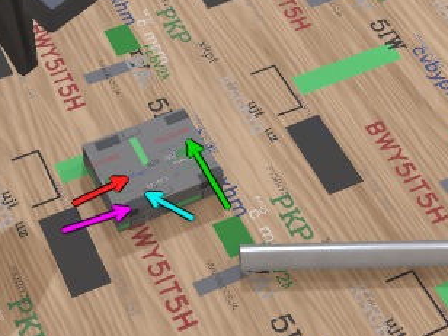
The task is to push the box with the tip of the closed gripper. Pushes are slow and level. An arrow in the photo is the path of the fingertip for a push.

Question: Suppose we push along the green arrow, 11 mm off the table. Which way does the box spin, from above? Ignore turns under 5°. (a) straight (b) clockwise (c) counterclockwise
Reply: c
